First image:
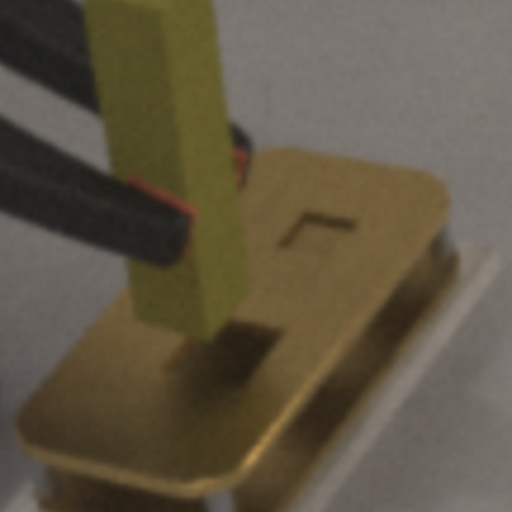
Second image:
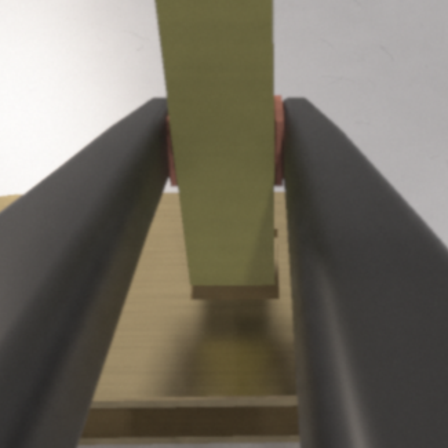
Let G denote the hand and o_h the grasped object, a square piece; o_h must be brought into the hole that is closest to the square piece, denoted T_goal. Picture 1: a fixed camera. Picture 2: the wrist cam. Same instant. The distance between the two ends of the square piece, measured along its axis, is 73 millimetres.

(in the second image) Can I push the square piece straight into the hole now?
Not yet. Swing the square piece's tail end 4° toward the camera, pivoting on its tip. Shift the square piece 4.7 mm away from the camera. Then push it straight in.
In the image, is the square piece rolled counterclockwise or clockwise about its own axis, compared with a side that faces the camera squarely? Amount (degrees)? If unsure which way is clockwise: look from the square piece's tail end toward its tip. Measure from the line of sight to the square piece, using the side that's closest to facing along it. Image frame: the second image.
Clockwise, 5°
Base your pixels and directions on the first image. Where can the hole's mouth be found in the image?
(223, 350)
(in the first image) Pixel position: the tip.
(193, 306)
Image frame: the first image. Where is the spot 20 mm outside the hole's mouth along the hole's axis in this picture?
(204, 267)
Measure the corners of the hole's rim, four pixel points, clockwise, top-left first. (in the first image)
(206, 313), (288, 330), (241, 388), (158, 370)
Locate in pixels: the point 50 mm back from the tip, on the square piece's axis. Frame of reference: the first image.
(161, 88)
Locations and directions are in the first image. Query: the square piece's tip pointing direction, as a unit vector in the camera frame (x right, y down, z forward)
[0.08, 0.72, 0.68]
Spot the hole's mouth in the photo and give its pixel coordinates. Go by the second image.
(235, 262)
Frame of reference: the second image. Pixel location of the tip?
(233, 252)
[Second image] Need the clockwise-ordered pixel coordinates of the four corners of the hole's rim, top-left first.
(196, 229), (277, 228), (279, 298), (190, 299)
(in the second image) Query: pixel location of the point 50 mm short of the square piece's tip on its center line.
(221, 35)
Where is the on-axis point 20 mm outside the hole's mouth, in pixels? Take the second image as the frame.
(232, 200)
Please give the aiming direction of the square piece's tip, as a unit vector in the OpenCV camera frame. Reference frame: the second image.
[0.01, 0.79, 0.61]
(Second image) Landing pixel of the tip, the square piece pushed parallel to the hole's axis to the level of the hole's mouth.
(235, 281)
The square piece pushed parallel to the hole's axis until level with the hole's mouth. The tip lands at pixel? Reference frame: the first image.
(202, 345)
